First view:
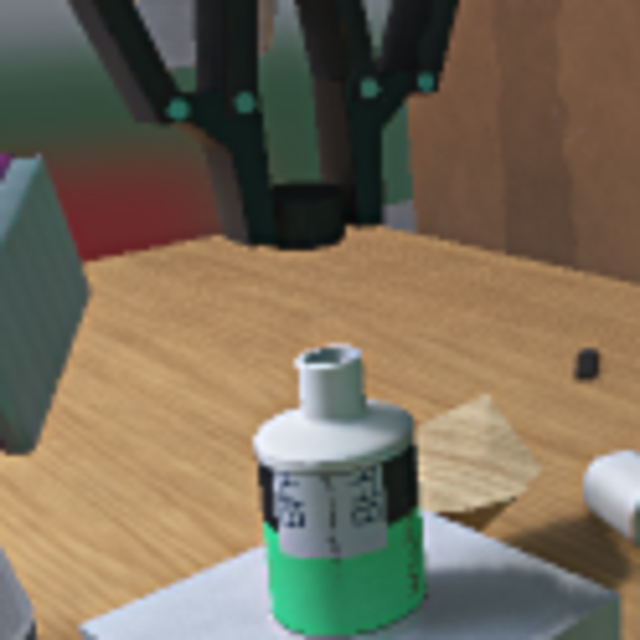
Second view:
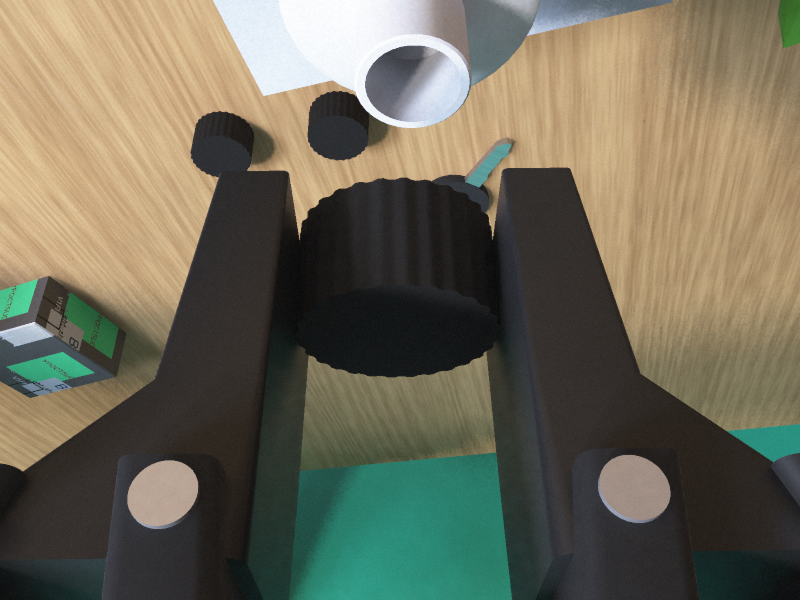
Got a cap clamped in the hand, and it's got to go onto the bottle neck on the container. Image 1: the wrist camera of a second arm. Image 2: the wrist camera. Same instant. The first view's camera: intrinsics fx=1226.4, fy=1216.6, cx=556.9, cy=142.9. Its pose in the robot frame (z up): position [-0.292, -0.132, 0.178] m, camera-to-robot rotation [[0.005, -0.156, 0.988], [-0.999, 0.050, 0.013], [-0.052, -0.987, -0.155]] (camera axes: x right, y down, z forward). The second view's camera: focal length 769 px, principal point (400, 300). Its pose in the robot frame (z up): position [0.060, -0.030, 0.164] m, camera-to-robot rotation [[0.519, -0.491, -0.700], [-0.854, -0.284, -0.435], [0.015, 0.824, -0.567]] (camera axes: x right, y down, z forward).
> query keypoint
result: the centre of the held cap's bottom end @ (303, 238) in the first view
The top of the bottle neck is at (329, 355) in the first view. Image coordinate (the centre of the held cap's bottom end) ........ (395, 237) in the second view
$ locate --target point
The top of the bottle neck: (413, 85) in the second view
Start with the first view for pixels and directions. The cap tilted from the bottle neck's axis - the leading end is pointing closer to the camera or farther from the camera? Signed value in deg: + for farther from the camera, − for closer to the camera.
5

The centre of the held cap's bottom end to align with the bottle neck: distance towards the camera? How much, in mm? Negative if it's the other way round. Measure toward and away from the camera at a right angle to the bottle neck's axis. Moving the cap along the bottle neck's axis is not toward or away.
3.2

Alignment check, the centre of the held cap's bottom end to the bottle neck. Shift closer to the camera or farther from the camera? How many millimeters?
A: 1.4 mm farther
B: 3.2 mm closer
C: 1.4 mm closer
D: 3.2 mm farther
B

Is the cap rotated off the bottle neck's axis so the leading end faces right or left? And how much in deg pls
Left, 2°

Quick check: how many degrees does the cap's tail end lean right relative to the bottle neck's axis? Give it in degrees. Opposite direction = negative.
2
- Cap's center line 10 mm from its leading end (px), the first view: (301, 200)
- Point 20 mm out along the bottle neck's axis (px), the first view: (323, 279)
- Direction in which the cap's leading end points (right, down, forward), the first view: [0.00, 0.97, 0.23]
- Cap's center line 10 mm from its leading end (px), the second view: (397, 318)
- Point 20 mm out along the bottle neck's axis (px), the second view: (417, 195)
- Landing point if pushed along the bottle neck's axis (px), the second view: (393, 59)
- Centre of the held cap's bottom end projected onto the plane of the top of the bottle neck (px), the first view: (313, 353)

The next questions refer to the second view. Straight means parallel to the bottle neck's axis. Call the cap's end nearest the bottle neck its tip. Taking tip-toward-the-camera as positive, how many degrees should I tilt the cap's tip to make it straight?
-5 degrees

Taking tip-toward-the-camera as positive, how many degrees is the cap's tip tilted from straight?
5 degrees
